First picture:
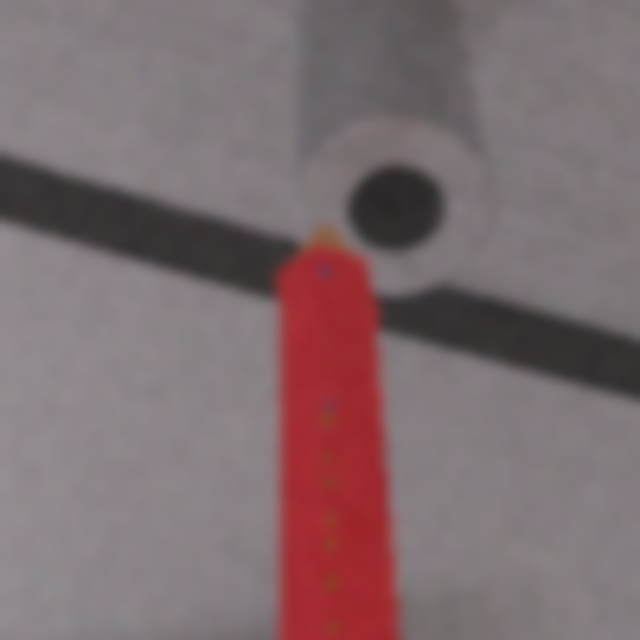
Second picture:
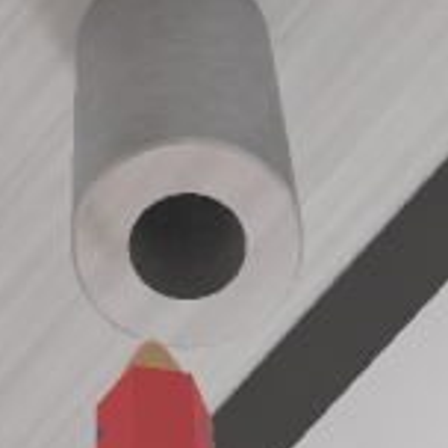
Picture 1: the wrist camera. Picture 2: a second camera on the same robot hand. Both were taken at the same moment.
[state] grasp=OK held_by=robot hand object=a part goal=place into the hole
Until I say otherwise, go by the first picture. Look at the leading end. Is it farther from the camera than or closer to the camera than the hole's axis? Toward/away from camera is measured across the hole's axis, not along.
Closer
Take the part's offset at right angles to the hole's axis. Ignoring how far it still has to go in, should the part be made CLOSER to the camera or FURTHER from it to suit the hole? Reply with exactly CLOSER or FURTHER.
FURTHER
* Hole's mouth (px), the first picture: (396, 209)
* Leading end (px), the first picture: (324, 222)
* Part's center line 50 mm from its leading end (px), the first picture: (338, 573)
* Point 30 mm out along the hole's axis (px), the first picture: (415, 391)
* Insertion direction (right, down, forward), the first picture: [0.01, -0.38, 0.93]
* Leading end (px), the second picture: (151, 338)
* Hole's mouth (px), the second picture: (187, 246)
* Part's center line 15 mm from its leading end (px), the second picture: (155, 441)
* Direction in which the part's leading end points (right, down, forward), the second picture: [0.01, -0.38, 0.93]
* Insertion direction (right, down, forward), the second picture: [0.01, -0.38, 0.93]
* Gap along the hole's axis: 3.7 mm
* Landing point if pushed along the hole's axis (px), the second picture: (150, 315)
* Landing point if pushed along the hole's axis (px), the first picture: (323, 202)
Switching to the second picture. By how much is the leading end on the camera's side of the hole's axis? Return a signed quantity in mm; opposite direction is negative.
-5.7
